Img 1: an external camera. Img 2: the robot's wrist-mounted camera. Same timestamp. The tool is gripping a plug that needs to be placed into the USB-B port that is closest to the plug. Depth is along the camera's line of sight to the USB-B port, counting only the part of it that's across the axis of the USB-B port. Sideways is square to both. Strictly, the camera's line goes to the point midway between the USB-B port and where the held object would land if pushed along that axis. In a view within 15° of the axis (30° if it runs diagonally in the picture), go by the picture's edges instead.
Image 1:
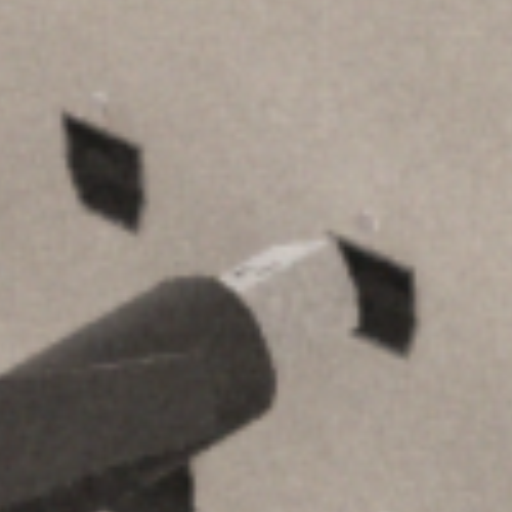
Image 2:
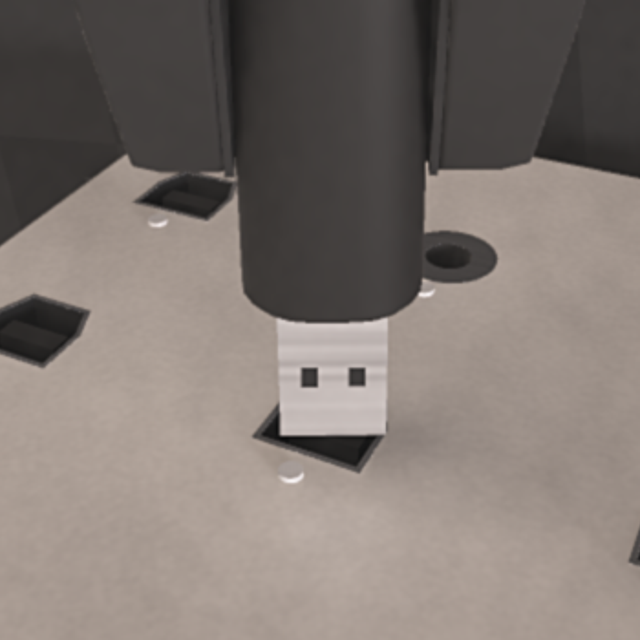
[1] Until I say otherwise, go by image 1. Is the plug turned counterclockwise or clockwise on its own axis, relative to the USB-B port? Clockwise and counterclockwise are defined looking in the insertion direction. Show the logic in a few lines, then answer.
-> Across its tip, its midline runs from [305, 241] to [339, 326]
Matched to the USB-B port, that would run from [319, 243] to [325, 324]
So it's rolled about 26° counterclockwise
=> Counterclockwise

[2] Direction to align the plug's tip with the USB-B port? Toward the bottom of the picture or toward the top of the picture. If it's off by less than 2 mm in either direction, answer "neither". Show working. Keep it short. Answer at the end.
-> Tip at [322, 284], USB-B port at [373, 297]
Gap along the axis ≈ 4.1 mm
Pushed straight in, it lands at [357, 263]
Its miss has a component of 37.9 px toward the top of the picture
Scale that way ≈ 12.81 px/mm
Offset = 37.9 / 12.81 = 3.0 mm
=> Down
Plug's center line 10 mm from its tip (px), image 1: [234, 335]
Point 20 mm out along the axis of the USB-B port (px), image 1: [198, 401]
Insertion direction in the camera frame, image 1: [0.75, -0.27, 0.61]
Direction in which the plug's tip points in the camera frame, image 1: [0.75, -0.27, 0.61]
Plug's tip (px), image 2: [333, 405]
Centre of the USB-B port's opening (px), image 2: [328, 421]
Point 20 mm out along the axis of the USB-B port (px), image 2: [326, 212]
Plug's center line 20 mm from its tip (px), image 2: [331, 184]
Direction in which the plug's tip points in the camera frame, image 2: [0.01, 0.90, 0.45]
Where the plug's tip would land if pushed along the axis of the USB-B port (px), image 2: [333, 445]
